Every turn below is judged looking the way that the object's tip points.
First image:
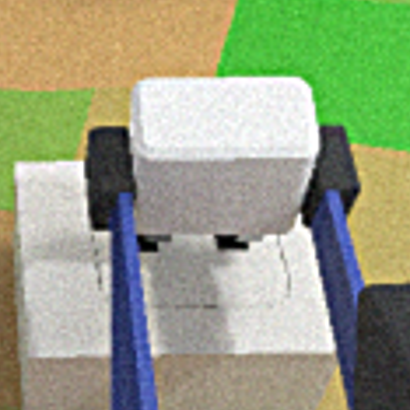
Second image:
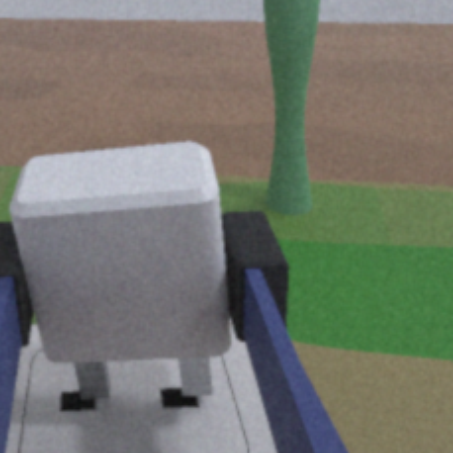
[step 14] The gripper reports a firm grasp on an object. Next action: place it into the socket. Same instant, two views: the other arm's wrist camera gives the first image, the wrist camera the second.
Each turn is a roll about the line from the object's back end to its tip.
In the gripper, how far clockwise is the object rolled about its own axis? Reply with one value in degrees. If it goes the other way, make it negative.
3

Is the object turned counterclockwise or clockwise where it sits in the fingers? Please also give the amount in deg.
clockwise, 3°
